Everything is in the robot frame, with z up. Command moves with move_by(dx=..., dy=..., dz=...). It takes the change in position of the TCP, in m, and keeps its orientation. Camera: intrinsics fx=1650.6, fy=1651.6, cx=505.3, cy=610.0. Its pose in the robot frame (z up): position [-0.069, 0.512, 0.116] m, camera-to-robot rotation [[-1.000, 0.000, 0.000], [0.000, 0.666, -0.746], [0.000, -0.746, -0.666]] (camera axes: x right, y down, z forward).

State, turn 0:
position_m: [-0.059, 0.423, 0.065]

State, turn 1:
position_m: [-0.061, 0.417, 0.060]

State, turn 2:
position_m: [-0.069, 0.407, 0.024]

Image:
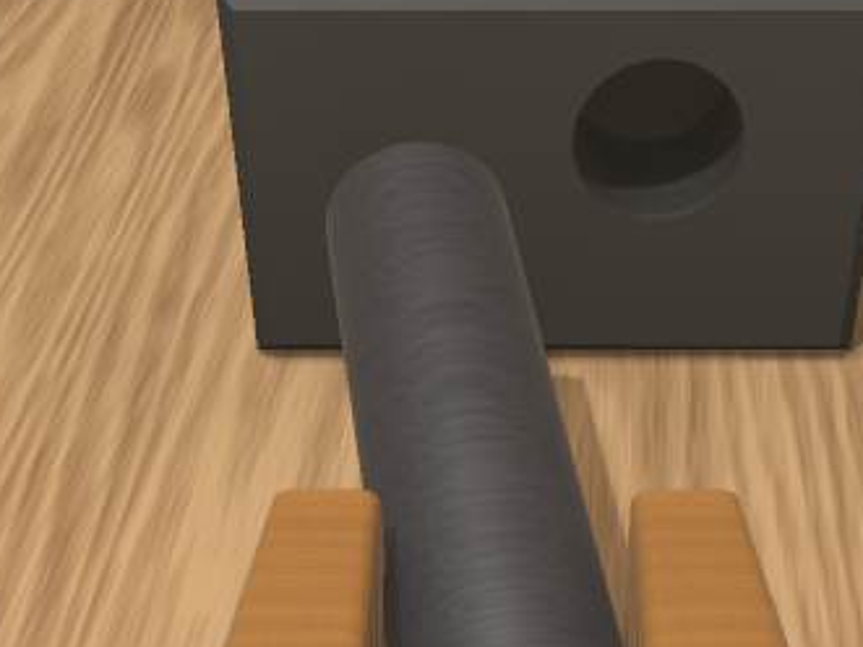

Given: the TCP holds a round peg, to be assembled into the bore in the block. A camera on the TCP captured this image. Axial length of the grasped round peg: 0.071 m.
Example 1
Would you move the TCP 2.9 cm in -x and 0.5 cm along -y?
move_by(dx=-0.029, dy=-0.005, dz=0.000)
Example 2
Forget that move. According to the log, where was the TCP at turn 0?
[-0.059, 0.423, 0.065]
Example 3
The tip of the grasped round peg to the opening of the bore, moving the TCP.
move_by(dx=-0.027, dy=-0.019, dz=0.000)
